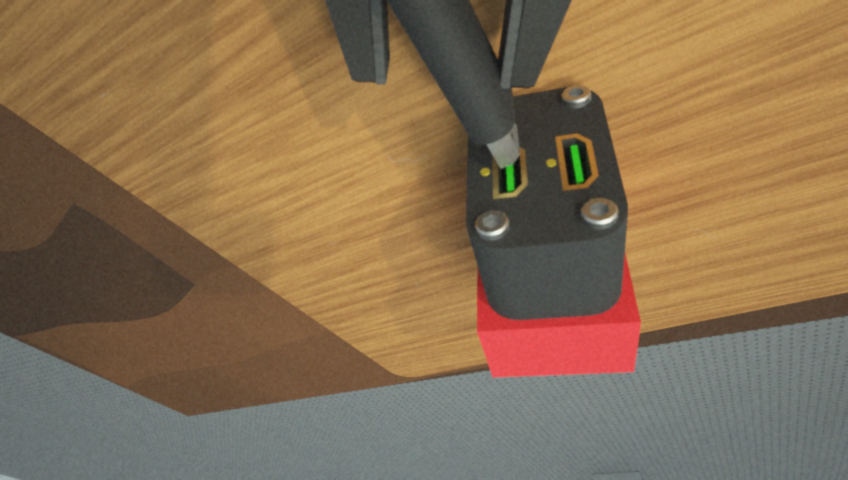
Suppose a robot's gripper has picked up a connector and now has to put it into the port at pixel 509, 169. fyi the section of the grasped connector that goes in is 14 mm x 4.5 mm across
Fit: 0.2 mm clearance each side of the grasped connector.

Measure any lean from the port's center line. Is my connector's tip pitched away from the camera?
No.
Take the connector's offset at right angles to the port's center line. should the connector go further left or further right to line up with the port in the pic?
further left
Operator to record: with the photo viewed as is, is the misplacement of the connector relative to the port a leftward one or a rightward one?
Rightward
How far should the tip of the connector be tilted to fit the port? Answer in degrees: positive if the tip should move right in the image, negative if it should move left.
-15°
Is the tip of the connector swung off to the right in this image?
Yes.
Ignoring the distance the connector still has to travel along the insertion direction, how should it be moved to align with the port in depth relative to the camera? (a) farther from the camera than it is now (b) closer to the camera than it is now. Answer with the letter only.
b
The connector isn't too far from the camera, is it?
Yes, it is.
